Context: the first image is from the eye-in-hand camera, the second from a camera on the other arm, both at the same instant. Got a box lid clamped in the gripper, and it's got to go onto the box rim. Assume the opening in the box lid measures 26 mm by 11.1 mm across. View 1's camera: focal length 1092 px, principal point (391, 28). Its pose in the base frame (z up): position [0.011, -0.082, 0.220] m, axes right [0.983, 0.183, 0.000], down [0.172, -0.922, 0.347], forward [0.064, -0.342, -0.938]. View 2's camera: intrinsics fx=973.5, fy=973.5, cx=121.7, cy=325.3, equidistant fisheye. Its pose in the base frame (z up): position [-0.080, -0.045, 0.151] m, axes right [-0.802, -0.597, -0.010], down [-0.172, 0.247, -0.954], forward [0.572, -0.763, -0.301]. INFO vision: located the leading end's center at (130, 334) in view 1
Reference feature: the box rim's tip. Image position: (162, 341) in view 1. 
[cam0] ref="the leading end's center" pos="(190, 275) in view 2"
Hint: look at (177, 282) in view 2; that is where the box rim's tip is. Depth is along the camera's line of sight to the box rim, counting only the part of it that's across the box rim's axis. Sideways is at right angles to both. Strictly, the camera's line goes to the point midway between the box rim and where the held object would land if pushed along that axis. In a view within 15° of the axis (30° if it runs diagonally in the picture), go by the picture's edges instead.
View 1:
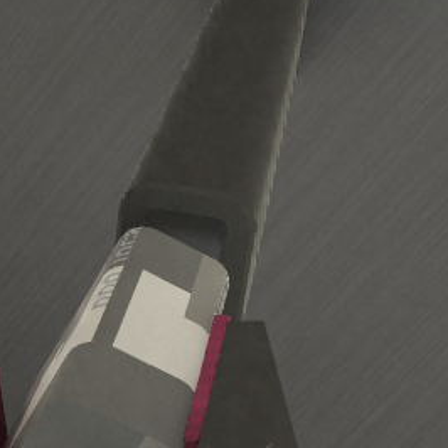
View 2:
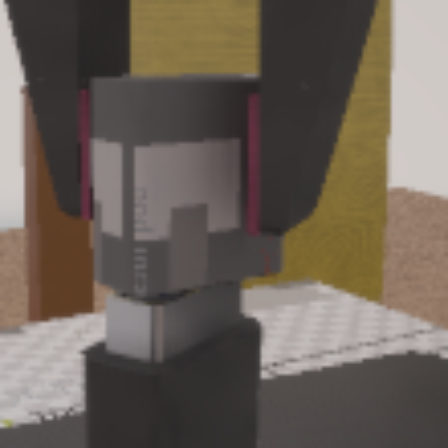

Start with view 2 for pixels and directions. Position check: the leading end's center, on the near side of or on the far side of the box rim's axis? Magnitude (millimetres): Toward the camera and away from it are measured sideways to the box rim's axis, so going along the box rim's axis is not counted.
3 mm to the near side
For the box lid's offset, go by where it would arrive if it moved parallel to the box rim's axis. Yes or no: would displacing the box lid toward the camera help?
No
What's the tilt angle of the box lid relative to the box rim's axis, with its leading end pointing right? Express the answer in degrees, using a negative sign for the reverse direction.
0
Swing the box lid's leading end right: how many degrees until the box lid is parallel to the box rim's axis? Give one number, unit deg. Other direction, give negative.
0
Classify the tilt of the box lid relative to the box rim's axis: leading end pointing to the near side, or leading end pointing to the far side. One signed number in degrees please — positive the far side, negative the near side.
0
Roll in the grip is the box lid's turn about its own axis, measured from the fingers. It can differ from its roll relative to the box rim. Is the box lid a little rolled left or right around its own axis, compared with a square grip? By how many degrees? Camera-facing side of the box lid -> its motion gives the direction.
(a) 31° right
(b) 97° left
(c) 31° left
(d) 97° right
c
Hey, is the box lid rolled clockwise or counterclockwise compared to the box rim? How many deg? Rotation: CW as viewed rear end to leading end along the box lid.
21° clockwise
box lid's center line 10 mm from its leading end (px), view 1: (108, 391)
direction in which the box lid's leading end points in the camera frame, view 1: [0.01, -0.34, 0.94]
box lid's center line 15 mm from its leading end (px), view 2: (191, 175)
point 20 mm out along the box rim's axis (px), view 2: (177, 152)
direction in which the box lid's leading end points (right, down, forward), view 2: [0.00, 0.95, 0.31]
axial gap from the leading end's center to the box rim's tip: 2 mm
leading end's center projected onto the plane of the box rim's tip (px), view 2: (190, 288)
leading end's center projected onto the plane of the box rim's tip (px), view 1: (134, 323)
